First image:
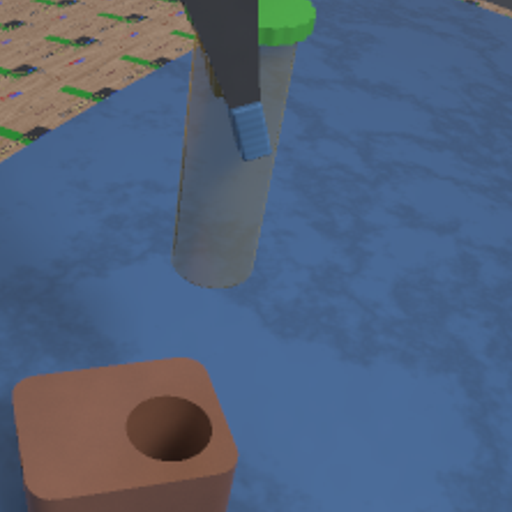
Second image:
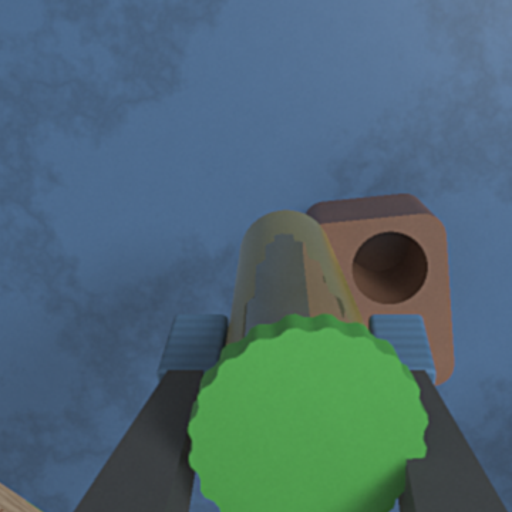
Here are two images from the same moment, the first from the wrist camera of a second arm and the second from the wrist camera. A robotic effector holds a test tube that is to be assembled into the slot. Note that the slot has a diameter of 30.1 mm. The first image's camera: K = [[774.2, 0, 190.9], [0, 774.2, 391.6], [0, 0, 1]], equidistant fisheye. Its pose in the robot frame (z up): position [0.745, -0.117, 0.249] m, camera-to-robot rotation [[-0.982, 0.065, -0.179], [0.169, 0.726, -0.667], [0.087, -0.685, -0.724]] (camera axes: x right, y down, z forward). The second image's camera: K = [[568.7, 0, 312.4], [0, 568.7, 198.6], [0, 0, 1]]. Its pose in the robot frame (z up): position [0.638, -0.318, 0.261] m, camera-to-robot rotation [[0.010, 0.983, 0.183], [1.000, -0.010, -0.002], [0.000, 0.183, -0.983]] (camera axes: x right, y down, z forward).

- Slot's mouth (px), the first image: [169, 427]
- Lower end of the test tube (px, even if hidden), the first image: [212, 262]
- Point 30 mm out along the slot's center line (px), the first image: [175, 366]
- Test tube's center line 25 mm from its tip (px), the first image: [220, 206]
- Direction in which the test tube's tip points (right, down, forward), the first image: [-0.09, 0.62, 0.78]
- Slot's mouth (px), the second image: [390, 268]
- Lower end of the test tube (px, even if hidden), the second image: [285, 253]
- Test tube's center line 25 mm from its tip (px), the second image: [288, 279]
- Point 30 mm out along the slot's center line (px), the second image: [401, 295]
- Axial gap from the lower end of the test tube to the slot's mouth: 41.1 mm
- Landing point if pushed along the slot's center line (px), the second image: [290, 224]
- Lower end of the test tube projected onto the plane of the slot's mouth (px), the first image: [201, 347]

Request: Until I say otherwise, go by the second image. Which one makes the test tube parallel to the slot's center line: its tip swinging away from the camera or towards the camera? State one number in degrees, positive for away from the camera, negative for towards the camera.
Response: 1

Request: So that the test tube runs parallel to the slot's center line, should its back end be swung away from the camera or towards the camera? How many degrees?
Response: 1° towards

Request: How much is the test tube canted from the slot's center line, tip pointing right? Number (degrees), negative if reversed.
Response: -5

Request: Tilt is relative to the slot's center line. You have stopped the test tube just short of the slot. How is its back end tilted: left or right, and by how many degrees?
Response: Right, 5°

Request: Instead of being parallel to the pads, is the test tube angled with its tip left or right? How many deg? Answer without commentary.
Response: 5° left

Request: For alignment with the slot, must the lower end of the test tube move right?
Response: Yes

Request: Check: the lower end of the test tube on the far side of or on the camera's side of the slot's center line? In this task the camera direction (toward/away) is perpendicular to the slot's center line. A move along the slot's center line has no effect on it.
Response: Camera's side

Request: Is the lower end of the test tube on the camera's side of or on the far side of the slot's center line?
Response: Camera's side

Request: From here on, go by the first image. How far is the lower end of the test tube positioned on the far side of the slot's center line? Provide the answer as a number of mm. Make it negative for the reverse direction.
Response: 42.3

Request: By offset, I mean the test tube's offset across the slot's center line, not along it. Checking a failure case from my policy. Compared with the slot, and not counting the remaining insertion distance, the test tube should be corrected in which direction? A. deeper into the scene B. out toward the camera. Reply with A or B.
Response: B
